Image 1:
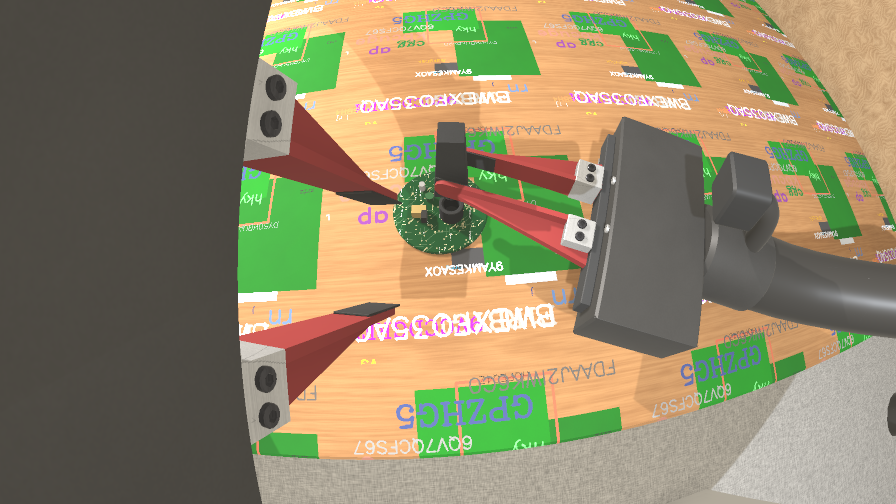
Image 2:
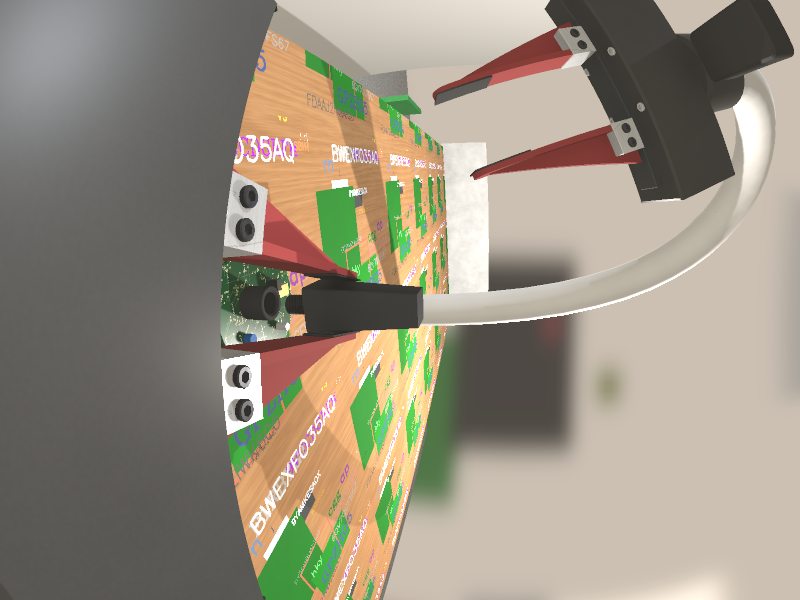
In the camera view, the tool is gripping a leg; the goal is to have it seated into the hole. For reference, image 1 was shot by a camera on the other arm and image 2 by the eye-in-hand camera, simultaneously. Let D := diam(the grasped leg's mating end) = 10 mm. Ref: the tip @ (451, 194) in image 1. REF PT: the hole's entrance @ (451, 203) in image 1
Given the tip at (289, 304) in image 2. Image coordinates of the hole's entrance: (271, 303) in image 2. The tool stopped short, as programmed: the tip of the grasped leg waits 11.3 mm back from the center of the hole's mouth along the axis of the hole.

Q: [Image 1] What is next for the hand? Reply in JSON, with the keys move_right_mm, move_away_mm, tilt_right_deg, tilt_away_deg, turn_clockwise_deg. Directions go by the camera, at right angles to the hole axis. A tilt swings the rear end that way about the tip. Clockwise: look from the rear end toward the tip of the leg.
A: {"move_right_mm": -0.1, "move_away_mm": -0.3, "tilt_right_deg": 0, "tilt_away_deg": 0, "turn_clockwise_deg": 0}
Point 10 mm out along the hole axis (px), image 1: (451, 196)
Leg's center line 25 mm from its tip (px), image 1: (451, 174)
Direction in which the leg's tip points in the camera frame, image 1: [0.01, 0.39, 0.92]
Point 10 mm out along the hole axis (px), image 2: (287, 303)
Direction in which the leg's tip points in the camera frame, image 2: [-0.97, -0.02, 0.22]
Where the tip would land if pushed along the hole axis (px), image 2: (271, 304)
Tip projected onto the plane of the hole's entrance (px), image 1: (451, 202)
